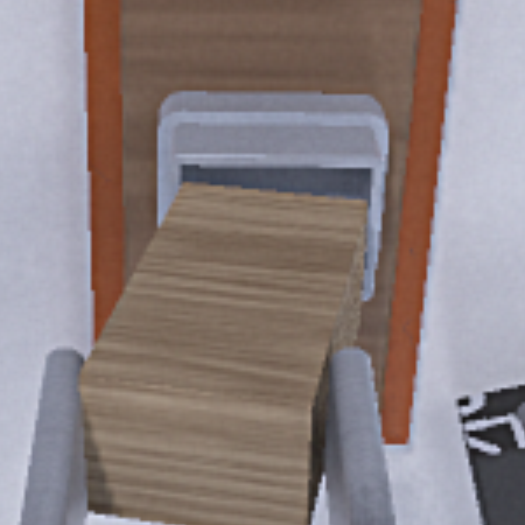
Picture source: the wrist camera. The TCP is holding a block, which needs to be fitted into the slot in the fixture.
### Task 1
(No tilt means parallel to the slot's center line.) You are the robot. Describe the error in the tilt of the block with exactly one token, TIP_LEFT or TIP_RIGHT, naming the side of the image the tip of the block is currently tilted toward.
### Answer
TIP_RIGHT
